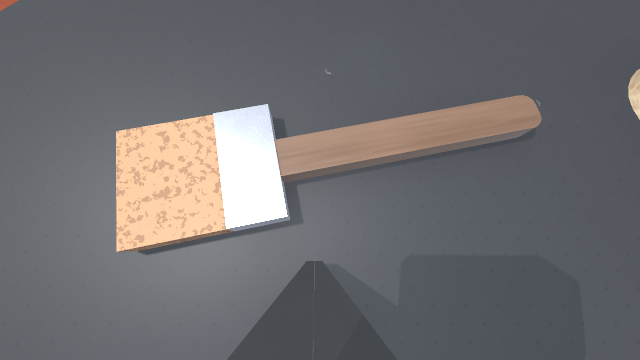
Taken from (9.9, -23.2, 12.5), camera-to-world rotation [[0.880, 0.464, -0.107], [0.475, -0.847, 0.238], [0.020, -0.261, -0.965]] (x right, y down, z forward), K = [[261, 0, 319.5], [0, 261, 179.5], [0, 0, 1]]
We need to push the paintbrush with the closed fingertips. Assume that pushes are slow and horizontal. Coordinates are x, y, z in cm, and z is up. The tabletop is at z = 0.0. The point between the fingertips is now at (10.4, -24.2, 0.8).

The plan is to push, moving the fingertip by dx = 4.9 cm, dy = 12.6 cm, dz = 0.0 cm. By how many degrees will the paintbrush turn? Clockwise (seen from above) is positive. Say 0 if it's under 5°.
-9
